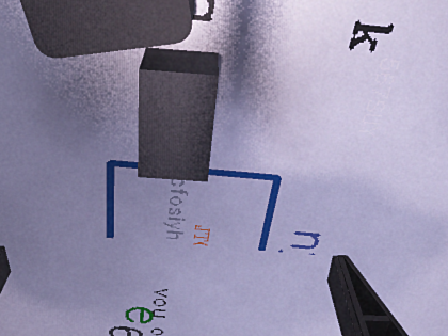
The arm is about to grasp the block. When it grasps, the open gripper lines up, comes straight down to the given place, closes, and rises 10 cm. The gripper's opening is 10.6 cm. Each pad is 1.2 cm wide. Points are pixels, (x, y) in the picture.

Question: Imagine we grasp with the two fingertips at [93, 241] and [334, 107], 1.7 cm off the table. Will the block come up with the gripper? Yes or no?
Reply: No
